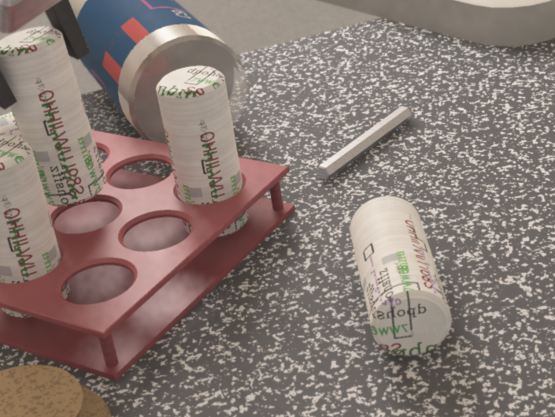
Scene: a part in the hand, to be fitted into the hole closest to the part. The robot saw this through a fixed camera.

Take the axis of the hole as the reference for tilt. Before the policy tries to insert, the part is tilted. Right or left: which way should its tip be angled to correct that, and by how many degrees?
Left, 3 degrees
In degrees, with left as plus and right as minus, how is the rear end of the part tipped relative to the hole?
+3°
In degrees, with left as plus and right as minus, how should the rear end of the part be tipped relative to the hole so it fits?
-3°
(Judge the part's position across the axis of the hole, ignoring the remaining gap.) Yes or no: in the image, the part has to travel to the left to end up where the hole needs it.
No
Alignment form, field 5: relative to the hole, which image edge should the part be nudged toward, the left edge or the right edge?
Right edge
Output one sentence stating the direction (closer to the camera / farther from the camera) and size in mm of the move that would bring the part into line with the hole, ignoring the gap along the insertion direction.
Move it 4.2 mm closer to the camera.
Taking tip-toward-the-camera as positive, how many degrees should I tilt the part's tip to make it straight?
-4 degrees
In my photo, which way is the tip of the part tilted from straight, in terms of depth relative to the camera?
Toward the camera
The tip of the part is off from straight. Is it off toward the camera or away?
toward
